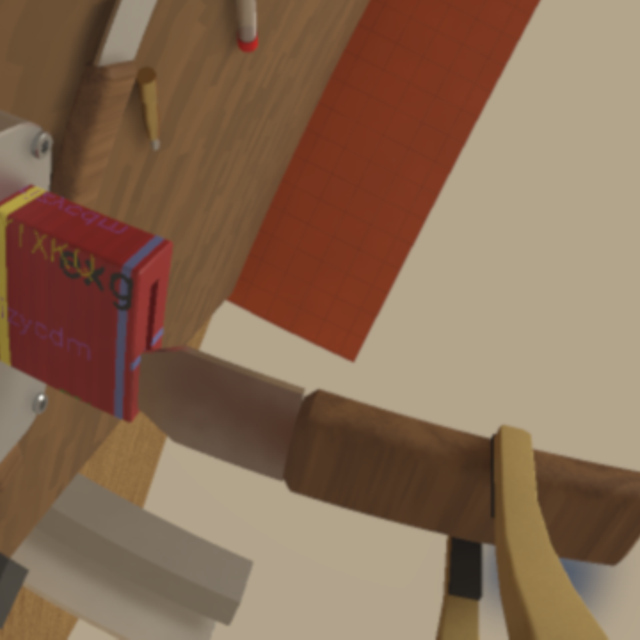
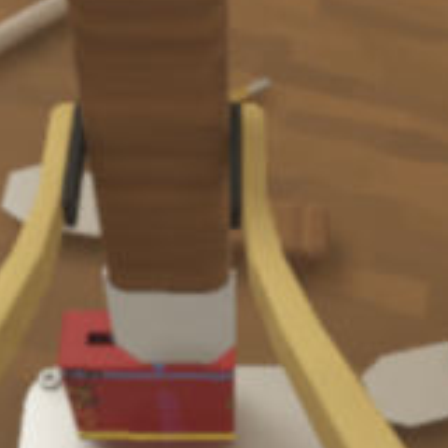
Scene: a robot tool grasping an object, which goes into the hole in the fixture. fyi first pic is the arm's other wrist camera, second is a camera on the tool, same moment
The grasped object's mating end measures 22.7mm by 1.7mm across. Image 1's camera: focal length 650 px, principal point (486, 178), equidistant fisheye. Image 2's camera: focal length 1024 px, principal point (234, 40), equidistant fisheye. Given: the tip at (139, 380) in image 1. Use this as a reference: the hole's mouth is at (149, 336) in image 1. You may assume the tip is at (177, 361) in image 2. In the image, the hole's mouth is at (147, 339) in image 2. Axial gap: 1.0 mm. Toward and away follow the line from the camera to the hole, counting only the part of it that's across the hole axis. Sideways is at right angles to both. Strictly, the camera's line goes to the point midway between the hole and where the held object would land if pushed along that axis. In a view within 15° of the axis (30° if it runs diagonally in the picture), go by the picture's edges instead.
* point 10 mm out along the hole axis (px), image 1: (197, 355)
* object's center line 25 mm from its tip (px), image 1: (266, 428)
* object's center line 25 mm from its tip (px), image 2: (170, 289)
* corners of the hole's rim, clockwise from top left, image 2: (87, 331), (208, 333), (208, 347), (85, 345)
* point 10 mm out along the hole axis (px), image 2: (143, 312)
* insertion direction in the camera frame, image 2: [0.00, 0.75, 0.66]
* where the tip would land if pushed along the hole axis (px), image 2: (177, 363)
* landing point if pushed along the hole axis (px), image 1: (135, 378)
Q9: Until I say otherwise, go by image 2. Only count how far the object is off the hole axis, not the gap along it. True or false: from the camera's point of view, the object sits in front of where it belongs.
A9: True
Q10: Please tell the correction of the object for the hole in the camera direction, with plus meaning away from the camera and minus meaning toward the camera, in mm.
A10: +6.3 mm
